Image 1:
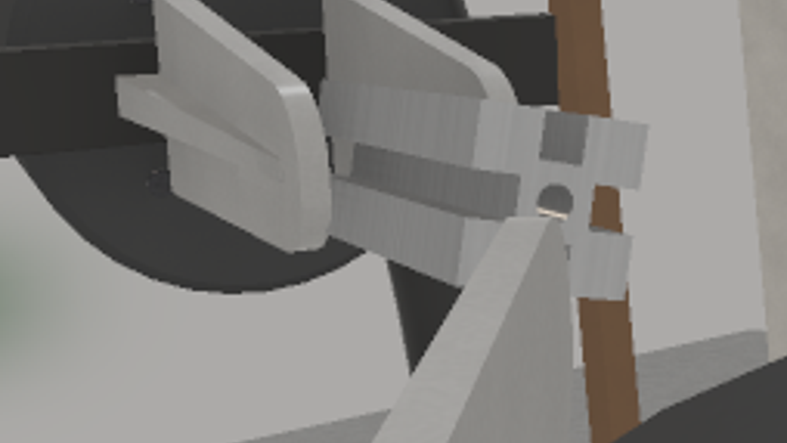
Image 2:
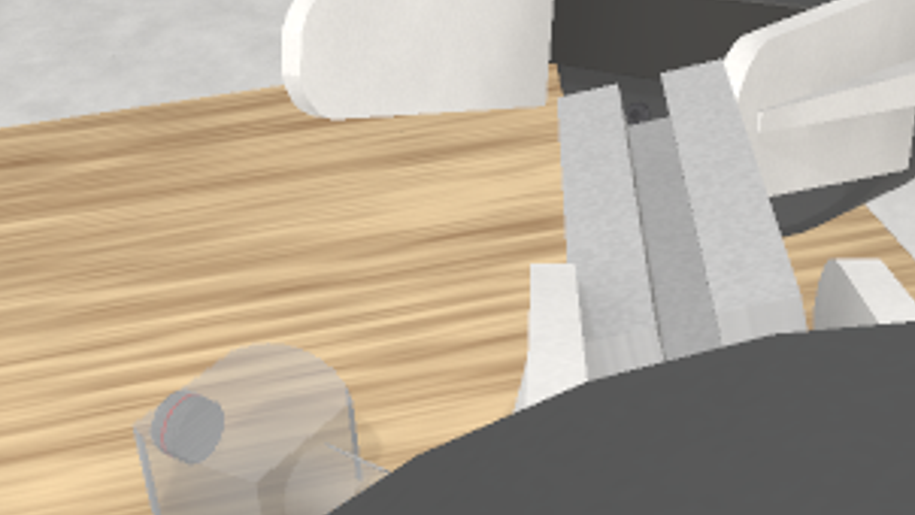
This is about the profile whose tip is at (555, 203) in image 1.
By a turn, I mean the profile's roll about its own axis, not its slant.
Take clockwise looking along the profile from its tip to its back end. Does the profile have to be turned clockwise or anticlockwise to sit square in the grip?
anticlockwise
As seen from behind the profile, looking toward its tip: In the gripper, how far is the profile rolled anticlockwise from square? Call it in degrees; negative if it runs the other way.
13.2
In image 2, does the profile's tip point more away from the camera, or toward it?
away
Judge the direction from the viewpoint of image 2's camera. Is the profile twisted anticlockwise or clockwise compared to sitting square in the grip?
anticlockwise
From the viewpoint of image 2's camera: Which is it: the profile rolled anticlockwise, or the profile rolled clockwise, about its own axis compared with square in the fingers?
anticlockwise
